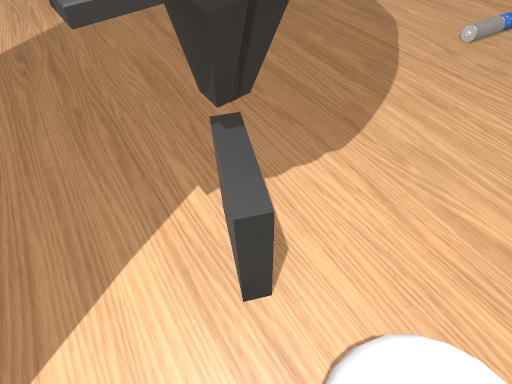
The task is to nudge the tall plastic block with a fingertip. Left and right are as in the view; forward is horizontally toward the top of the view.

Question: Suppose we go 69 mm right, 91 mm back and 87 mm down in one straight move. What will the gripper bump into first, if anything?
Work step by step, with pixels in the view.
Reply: Path of the gripper's tip: (225, 92) to (387, 379)
Height above the table: 89 mm to 1 mm
After 28 mm, a finger hits the tall plastic block at (258, 163).
Answer: The tall plastic block
